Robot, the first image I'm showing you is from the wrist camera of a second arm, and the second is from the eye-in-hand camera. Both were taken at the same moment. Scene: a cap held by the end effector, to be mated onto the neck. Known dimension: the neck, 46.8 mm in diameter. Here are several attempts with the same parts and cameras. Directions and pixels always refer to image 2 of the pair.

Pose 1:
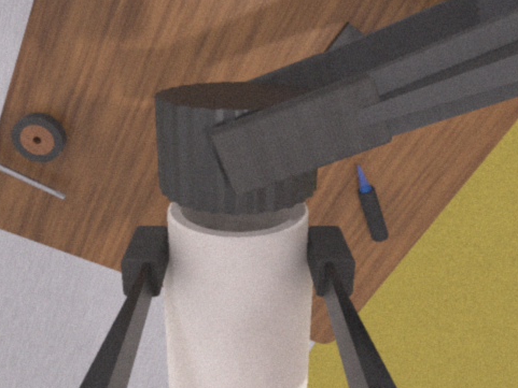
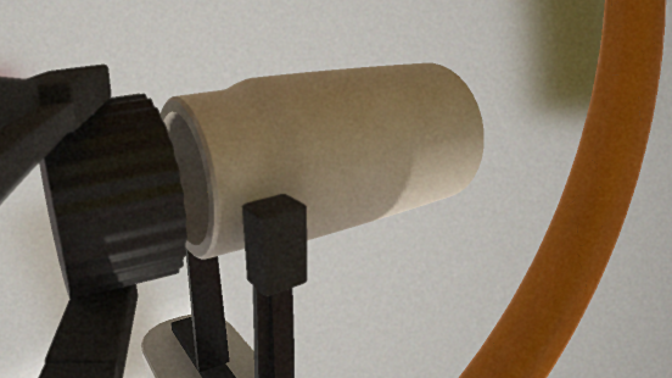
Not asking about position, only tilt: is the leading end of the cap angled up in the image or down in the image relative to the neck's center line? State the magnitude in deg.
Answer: 0°

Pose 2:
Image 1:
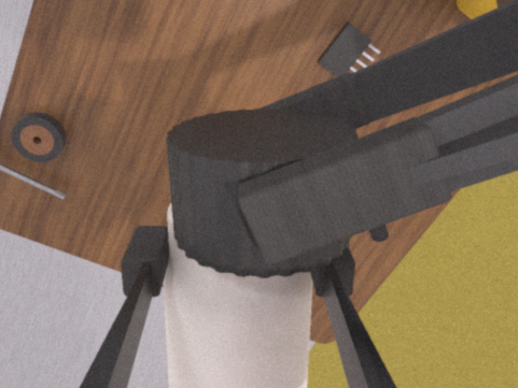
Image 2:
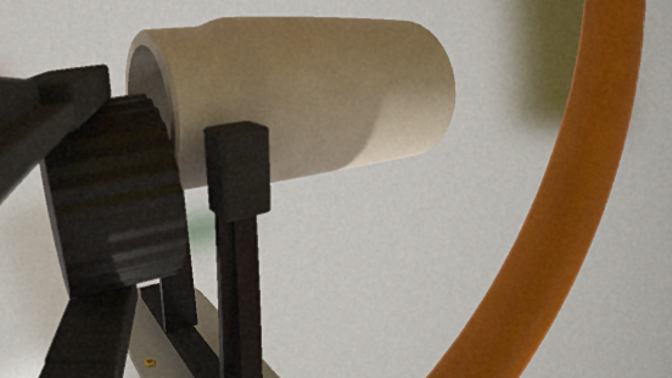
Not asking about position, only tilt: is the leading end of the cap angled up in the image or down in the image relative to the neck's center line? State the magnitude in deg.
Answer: Up, 1°

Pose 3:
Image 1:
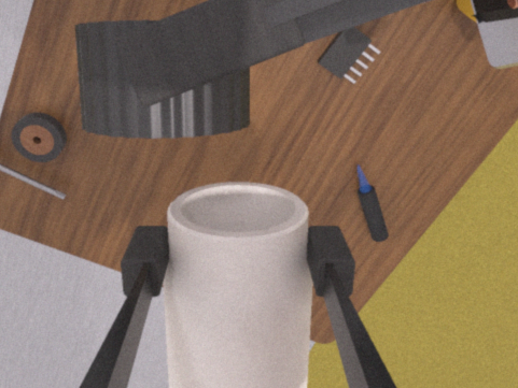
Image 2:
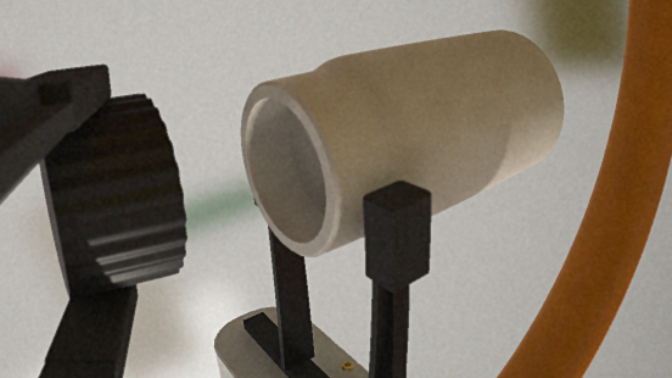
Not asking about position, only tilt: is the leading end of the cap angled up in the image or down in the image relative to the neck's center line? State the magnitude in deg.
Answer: Down, 5°

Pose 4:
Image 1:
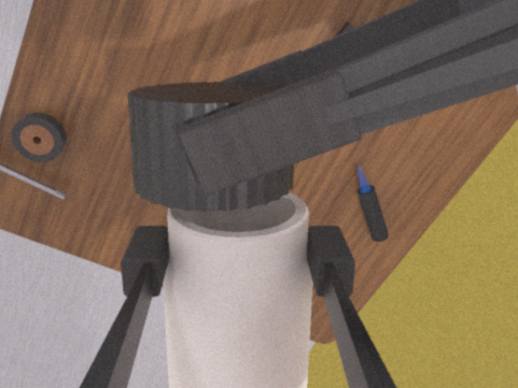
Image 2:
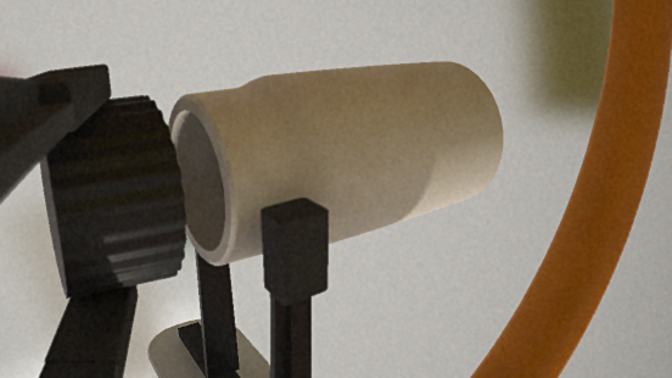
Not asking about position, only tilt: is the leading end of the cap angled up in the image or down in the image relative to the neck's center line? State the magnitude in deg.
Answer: Down, 2°
